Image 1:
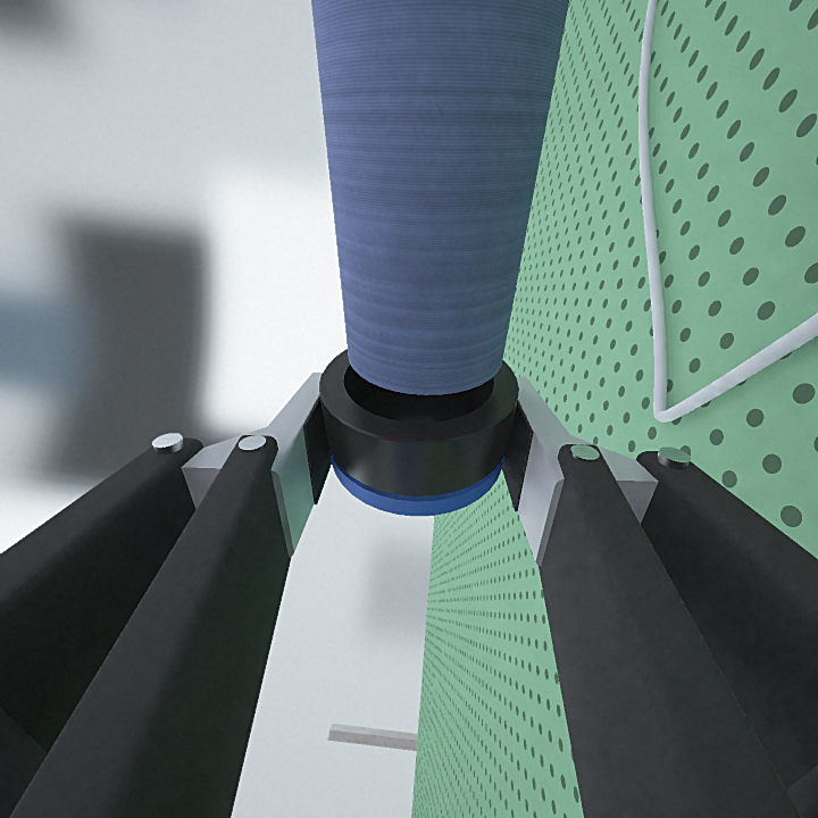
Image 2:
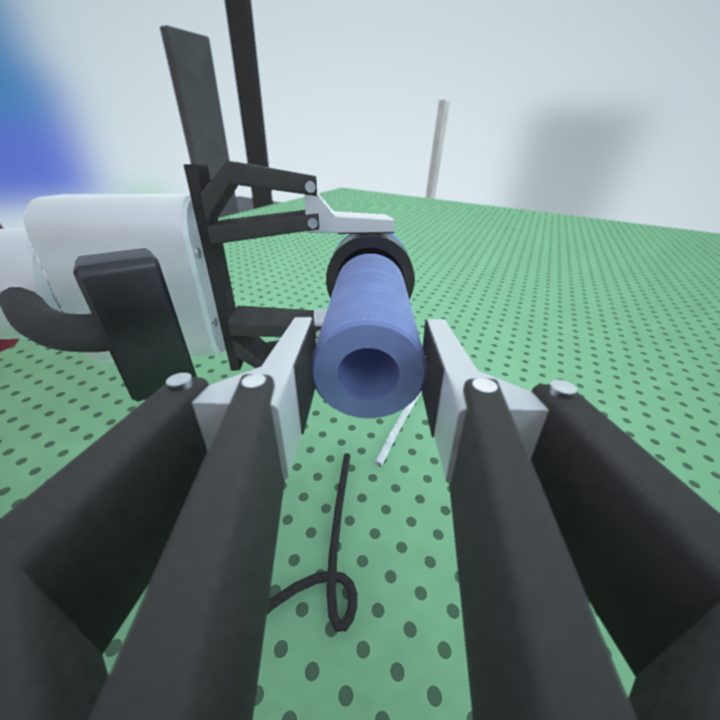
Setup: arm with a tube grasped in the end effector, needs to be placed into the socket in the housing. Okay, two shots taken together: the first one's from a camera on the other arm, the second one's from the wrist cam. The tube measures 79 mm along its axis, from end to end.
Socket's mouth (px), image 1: (418, 375)
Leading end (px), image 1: (425, 350)
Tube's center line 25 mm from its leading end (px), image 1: (429, 229)
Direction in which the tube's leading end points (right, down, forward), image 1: [-0.01, 0.79, 0.61]
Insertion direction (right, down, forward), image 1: [-0.01, 0.79, 0.61]
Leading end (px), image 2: (370, 288)
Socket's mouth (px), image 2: (370, 282)
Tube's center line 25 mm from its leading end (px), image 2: (369, 307)
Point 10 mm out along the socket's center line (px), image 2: (370, 288)
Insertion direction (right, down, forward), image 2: [0.03, -0.50, 0.86]
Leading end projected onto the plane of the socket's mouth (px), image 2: (370, 284)
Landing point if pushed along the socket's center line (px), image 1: (424, 375)

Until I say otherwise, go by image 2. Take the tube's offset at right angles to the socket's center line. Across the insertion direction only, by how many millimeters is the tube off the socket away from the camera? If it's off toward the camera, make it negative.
+1.3 mm

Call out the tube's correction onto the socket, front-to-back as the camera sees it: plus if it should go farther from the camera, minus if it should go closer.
-1.3 mm
